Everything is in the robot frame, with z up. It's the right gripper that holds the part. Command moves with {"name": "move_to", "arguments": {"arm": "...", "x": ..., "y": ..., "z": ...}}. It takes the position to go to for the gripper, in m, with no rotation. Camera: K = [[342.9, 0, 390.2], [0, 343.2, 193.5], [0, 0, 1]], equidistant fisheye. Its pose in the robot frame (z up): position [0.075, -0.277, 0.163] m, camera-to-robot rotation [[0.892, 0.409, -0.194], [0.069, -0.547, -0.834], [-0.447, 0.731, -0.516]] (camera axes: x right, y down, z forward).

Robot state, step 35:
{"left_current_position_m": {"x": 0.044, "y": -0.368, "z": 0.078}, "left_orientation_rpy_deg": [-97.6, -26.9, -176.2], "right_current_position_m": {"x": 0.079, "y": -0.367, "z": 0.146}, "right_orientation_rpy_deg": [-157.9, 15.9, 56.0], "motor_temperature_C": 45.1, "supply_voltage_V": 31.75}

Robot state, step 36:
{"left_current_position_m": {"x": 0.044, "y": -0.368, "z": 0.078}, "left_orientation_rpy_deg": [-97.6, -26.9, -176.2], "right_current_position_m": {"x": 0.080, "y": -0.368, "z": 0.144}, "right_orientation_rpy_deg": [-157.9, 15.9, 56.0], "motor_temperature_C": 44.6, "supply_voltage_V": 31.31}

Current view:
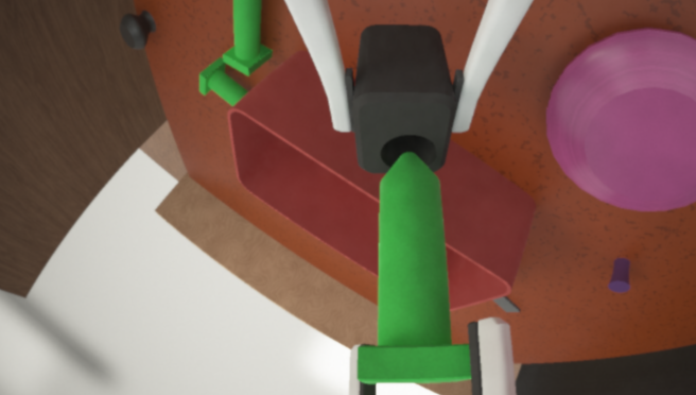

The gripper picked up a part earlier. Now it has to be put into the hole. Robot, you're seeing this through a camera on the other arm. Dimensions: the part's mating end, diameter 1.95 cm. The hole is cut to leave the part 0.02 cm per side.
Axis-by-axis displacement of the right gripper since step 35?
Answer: {"x": 0.001, "y": -0.001, "z": -0.002}

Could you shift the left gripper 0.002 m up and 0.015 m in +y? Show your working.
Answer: Now at {"x": 0.044, "y": -0.368, "z": 0.078}
Move by {"x": 0.000, "y": 0.015, "z": 0.002}
x: 0.044 + 0.000 = 0.044
y: -0.368 + 0.015 = -0.353
z: 0.078 + 0.002 = 0.080
Answer: {"name": "move_to", "arguments": {"arm": "left", "x": 0.044, "y": -0.353, "z": 0.080}}

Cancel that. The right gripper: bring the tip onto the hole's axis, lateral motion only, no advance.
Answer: {"name": "move_to", "arguments": {"arm": "right", "x": 0.080, "y": -0.368, "z": 0.144}}
